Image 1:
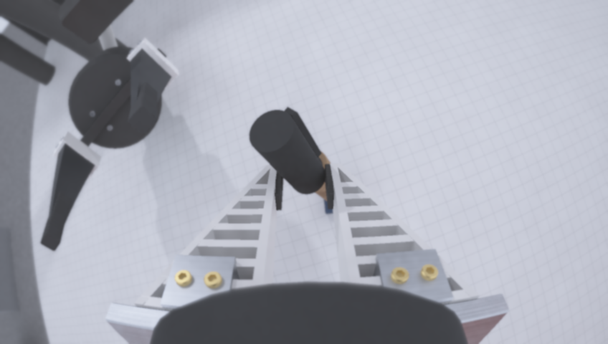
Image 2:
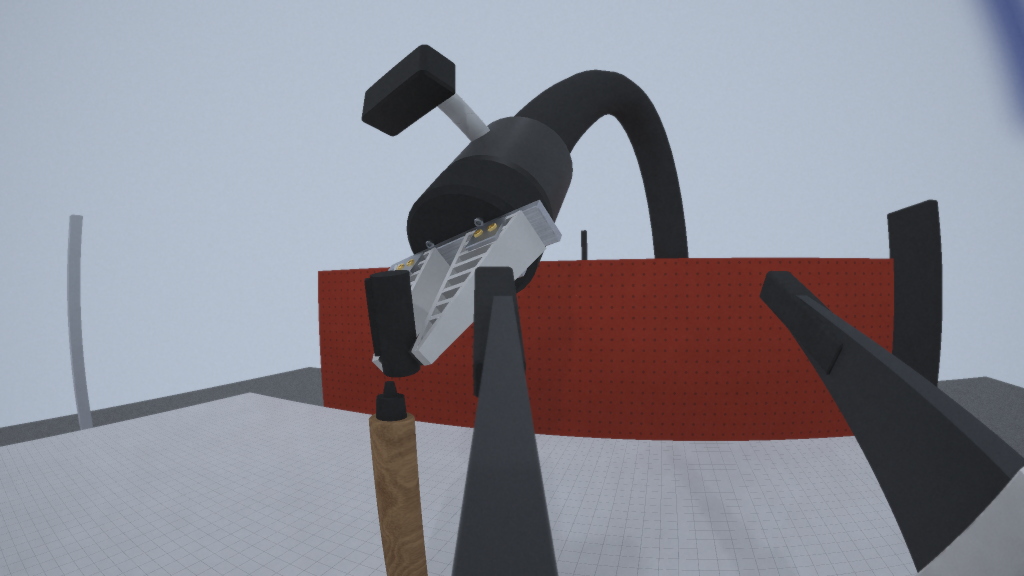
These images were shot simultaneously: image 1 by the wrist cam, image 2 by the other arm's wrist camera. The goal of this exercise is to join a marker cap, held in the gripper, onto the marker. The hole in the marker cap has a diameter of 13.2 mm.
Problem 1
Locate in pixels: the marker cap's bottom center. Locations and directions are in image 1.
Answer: [308, 177]
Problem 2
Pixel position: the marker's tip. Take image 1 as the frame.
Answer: [302, 158]
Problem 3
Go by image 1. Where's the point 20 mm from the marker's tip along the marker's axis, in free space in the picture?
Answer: [289, 145]
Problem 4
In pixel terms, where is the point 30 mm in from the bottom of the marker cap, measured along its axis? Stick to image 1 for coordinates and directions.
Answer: [282, 144]
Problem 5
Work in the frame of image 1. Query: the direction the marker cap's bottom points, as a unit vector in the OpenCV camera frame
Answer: [0.31, 0.39, 0.87]
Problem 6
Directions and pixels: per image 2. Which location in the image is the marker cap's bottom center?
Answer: [401, 370]
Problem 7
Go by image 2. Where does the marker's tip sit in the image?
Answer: [389, 381]
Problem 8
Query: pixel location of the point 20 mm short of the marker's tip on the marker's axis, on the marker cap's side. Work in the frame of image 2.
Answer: [387, 330]
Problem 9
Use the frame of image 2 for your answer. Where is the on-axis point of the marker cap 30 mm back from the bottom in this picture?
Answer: [392, 298]
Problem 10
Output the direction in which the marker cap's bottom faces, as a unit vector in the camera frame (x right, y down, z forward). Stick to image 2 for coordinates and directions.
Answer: [0.07, 0.98, 0.21]
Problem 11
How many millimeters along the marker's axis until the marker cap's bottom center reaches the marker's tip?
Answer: 2.8 mm
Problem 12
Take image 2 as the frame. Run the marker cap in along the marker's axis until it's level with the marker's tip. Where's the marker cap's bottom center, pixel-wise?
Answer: [402, 377]
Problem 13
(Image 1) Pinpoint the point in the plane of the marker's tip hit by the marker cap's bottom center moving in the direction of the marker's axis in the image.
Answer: [309, 178]
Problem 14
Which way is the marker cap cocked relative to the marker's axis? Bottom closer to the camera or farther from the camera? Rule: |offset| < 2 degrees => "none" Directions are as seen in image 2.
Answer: Farther
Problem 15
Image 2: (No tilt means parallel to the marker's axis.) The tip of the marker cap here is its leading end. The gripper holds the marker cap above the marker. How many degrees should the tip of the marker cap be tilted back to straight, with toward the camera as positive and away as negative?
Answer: +10°
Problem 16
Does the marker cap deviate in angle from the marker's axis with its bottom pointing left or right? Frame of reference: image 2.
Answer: Right
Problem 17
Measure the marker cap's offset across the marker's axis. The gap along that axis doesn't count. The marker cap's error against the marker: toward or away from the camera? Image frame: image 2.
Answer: Away
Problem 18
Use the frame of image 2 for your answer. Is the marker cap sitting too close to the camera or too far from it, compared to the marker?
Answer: Too far
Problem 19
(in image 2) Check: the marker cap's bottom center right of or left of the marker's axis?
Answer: Right
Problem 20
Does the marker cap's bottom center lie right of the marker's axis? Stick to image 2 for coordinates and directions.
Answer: Yes
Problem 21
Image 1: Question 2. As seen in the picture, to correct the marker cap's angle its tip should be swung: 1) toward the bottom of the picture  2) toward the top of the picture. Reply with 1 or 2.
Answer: 2
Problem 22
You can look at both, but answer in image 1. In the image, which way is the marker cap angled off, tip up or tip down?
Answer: Tip down
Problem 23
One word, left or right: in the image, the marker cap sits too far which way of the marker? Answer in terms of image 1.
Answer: right
